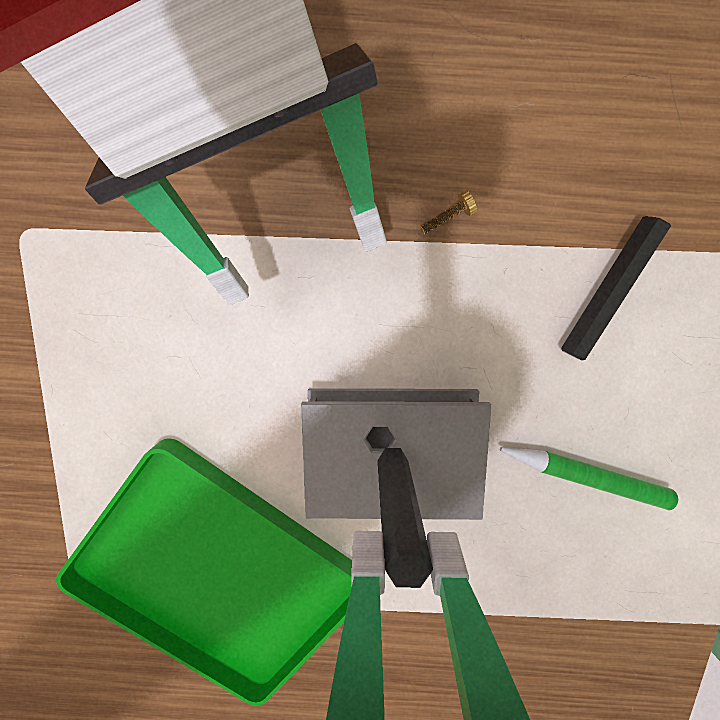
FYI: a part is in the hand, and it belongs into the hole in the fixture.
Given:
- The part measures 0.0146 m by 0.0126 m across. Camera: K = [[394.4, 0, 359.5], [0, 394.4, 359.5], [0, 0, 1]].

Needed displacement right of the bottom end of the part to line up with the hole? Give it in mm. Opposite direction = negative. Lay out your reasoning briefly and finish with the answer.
Leading end at (392, 459), hole at (380, 439)
Gap along the axis ≈ 11.6 mm
Pushed straight in, it lands at (391, 448)
Its miss has a component of 10.0 px right
Scale that way ≈ 1.99 px/mm
Offset = 10.0 / 1.99 = 5.0 mm
So: -5.0

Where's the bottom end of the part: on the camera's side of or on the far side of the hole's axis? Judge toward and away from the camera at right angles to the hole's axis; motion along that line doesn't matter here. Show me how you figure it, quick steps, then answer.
Leading end at (392, 459), hole at (380, 439)
Gap along the axis ≈ 11.6 mm
Pushed straight in, it lands at (391, 448)
Its miss has a component of 9.8 px away from the camera
Scale that way ≈ 1.83 px/mm
Offset = 9.8 / 1.83 = 5.4 mm
So: Far side

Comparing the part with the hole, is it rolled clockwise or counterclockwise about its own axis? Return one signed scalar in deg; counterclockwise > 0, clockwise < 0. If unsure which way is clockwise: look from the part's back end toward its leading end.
0

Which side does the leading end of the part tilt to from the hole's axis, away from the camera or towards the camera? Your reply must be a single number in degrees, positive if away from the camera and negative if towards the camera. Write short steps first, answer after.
Leading end at (392, 459)
50 mm back along its center line: (401, 522)
If it were straight, that would be at (401, 526)
The difference has a component of 4.3 px towards the camera
At about 2.49 px/mm, that's 4.3 / 2.49 = 1.7 mm
Its back end leans asin(1.7 / 50) = 2° that way, so its leading end points away from the camera
So: 2

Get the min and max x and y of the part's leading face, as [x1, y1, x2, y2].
[380, 449, 404, 469]

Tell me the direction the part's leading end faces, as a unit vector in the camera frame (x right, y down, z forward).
[0.02, -0.19, 0.98]

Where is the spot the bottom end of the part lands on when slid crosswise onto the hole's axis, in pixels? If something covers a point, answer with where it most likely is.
(381, 450)
